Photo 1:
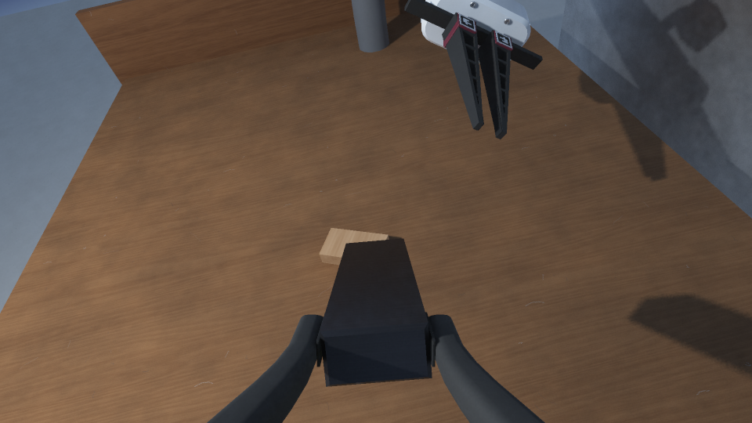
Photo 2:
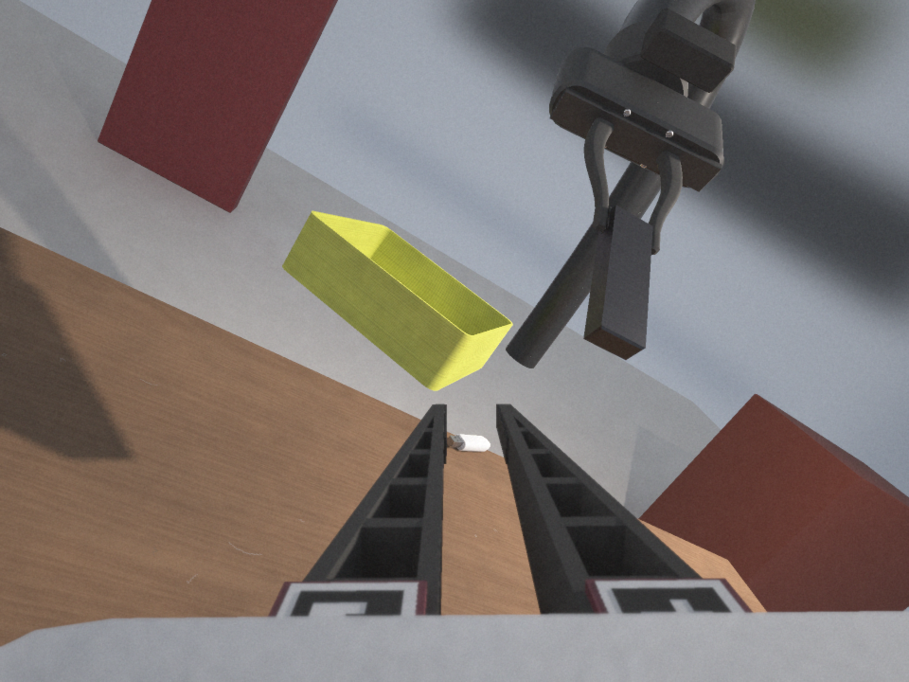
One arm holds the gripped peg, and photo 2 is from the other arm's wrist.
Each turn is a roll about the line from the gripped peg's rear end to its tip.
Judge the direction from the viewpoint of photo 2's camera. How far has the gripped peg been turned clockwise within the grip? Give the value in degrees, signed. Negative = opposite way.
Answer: 5
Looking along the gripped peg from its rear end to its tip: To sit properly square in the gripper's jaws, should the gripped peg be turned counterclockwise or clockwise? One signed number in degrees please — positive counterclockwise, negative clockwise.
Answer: -5
